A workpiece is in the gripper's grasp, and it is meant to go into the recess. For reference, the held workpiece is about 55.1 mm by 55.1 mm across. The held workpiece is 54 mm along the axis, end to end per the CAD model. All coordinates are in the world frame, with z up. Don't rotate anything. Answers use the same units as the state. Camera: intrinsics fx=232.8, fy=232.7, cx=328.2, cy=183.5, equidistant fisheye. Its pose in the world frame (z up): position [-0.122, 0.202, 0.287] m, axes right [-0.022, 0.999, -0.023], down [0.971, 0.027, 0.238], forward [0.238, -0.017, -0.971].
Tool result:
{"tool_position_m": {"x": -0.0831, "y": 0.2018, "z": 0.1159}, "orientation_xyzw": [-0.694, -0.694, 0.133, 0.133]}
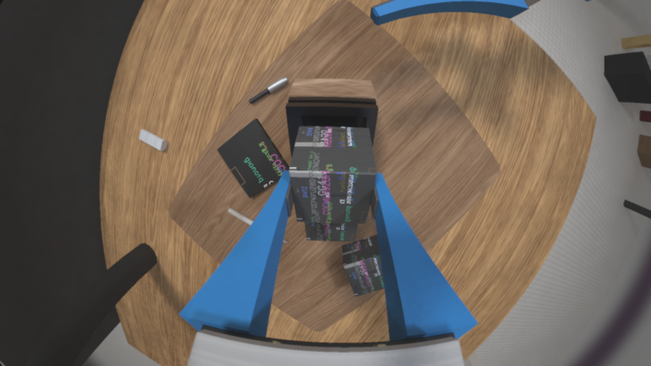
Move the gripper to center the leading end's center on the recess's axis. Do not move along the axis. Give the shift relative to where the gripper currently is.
{"x": 0.0001, "y": 0.0000, "z": 0.0000}

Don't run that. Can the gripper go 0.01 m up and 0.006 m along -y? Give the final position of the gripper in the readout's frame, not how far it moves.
{"x": -0.0831, "y": 0.1958, "z": 0.1259}
